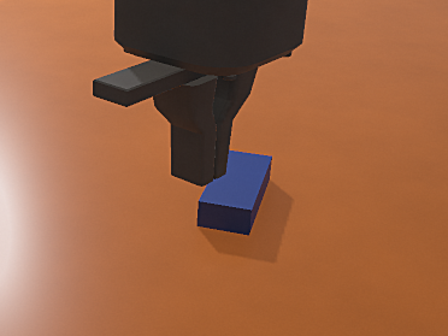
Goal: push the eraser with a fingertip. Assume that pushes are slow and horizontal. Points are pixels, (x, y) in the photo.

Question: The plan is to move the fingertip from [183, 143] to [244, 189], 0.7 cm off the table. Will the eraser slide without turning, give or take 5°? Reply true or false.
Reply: false
